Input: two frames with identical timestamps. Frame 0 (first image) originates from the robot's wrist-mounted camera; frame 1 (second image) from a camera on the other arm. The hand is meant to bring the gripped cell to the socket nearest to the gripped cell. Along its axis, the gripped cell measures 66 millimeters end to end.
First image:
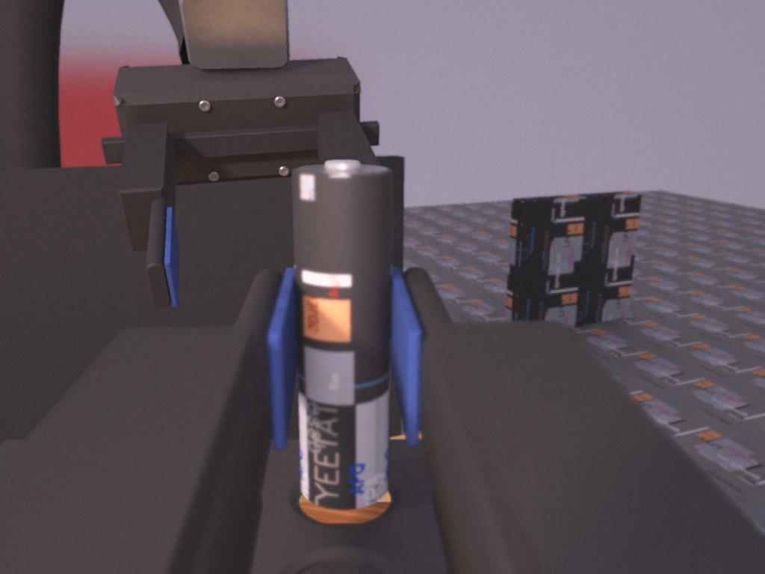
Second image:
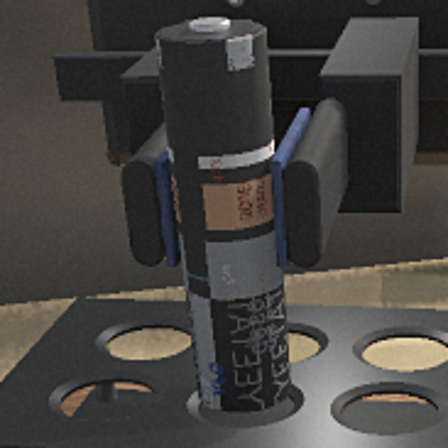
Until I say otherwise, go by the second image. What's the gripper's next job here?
It's lined up and straight, so slide it straight in.
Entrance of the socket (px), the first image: (345, 493)
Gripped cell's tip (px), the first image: (345, 485)
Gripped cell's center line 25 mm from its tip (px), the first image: (344, 373)
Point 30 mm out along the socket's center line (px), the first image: (343, 359)
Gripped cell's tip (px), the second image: (245, 392)
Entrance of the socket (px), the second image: (245, 401)
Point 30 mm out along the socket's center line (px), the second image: (232, 251)
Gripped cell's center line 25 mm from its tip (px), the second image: (233, 268)
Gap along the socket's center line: 1.8 mm
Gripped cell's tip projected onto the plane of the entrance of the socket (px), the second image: (245, 401)
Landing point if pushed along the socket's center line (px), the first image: (345, 493)
